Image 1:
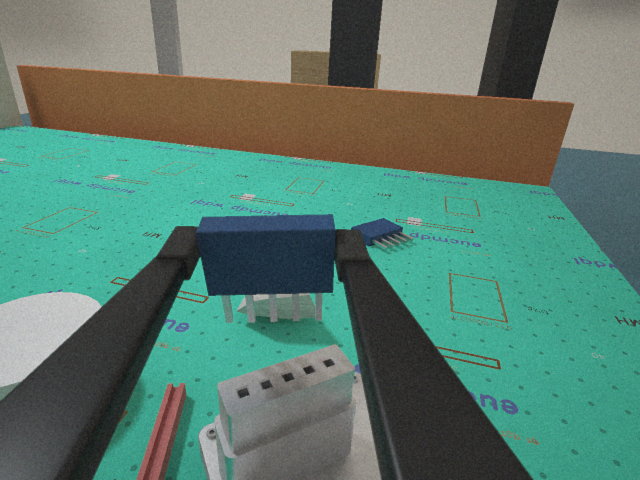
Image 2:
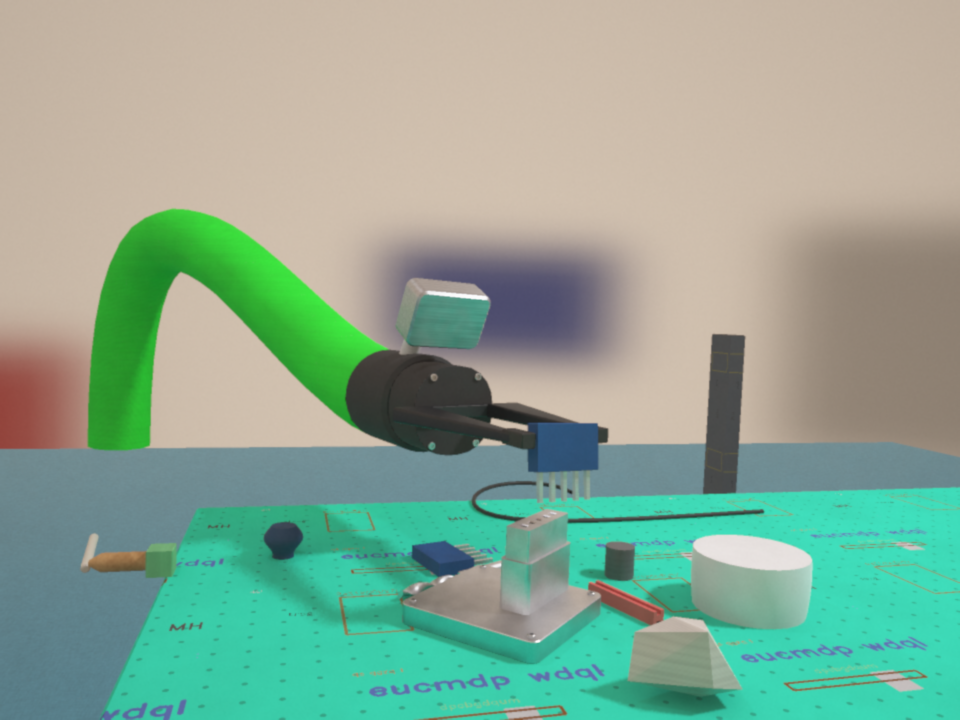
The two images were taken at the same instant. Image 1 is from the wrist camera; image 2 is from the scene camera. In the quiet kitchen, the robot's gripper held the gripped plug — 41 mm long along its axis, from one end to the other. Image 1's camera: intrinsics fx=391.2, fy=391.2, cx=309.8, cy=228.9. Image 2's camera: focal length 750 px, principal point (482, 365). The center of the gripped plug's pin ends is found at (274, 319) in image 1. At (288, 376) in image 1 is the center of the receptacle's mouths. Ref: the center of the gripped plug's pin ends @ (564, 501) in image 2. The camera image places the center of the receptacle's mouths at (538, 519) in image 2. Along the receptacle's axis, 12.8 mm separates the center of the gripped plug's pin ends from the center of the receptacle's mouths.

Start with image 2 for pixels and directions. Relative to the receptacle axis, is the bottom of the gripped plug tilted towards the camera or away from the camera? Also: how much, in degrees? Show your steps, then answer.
If it were straight, the gripped plug would be seen about 76° from end-on
It's seen about 84° from end-on
Its rear end leans 84 - 76 = 8° away from the camera, so its bottom points towards the camera
Final answer: towards, 8°
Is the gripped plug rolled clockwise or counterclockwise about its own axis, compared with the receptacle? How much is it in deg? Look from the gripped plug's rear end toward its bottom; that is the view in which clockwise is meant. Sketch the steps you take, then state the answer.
Across its bottom, its midline runs from (538, 503) to (588, 499)
Matched to the receptacle, that would run from (549, 504) to (577, 498)
So it's rolled about 25° clockwise
Final answer: clockwise, 25°
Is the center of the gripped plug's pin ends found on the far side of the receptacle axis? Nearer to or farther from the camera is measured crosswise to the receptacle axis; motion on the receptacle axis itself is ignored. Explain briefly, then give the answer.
Image 2: bottom at (564, 501), receptacle at (538, 519)
Image 1: bottom at (274, 319), receptacle at (288, 376)
Let g be the gap along the axis, d the offset away from image 2's camera, and s the offset to the right in image 2
s ≈ 13.3 mm
In image 2 it looks 10.3 mm out along the axis: 0.97 g + 0.26 d = 10.3
In image 1 it looks 19.2 mm out along the axis: 0.69 g - 0.56 d + 0.45 s = 19.2
Solving: g = 12.7 mm, d = -7.9 mm
Final answer: no
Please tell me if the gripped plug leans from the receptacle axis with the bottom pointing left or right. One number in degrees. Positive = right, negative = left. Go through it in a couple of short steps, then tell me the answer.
Bottom at (564, 501)
30 mm back along its center line: (563, 444)
If it were straight, that would be at (566, 445)
The difference has a component of 2.8 px left
At about 1.89 px/mm, that's 2.8 / 1.89 = 1.5 mm
Its rear end leans asin(1.5 / 30) = 3° that way, so its bottom points right
Final answer: 3
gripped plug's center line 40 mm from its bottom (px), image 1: (267, 226)
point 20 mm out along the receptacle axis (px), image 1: (289, 329)
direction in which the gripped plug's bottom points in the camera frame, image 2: [0.00, 1.00, -0.07]
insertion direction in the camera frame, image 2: [-0.04, 1.00, 0.07]
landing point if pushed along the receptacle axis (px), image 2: (562, 524)
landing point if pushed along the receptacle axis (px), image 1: (274, 346)
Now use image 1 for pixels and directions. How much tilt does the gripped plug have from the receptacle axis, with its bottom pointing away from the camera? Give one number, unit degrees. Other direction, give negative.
8
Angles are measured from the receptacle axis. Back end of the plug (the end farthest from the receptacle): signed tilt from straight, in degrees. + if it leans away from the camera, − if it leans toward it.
-8°
